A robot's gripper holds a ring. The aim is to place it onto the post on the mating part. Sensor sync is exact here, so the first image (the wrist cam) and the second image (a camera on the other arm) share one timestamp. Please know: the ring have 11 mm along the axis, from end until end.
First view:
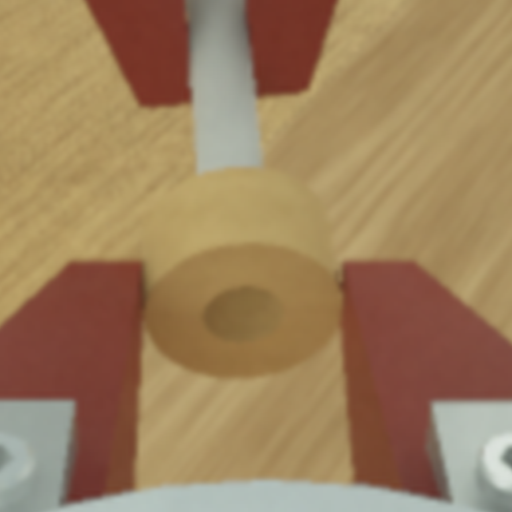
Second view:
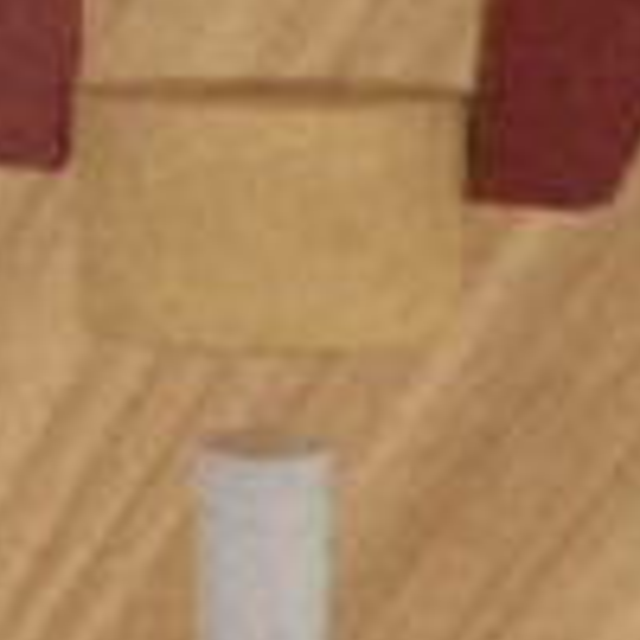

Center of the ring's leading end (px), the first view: (236, 237)
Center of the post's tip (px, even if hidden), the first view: (232, 196)
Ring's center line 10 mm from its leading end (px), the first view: (242, 307)
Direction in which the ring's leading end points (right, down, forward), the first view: [-0.05, -0.76, 0.65]
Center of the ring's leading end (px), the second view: (266, 320)
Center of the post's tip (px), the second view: (263, 444)
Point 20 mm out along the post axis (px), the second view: (273, 35)
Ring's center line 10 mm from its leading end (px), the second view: (269, 113)
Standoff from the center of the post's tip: 0.006 m
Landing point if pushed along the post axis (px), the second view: (263, 445)
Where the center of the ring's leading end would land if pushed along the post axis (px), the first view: (232, 195)
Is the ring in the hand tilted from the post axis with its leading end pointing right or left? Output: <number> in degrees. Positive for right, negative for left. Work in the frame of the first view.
-0.3
